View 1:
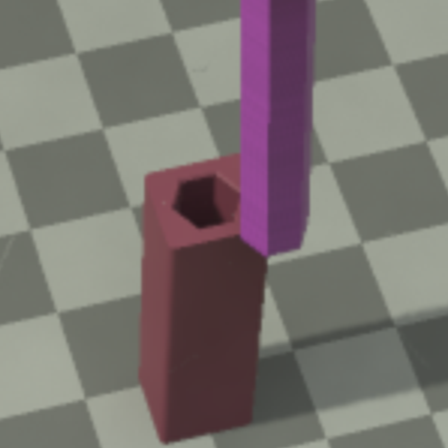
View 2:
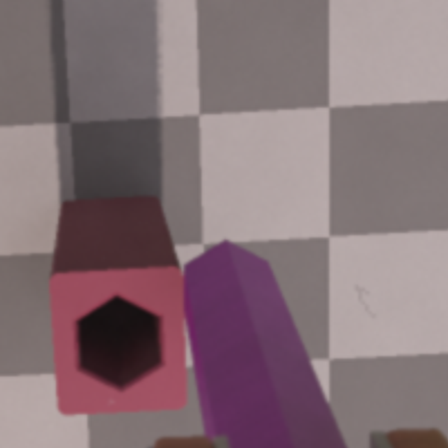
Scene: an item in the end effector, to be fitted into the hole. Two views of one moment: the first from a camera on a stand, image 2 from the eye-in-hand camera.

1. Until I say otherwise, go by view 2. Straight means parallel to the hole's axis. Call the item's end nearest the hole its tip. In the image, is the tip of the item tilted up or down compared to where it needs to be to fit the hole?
up
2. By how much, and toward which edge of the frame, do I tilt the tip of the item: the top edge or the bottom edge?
3° toward the bottom edge
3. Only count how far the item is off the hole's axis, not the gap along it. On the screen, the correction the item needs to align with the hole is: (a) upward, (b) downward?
(b) downward
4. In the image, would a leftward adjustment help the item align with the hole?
Yes
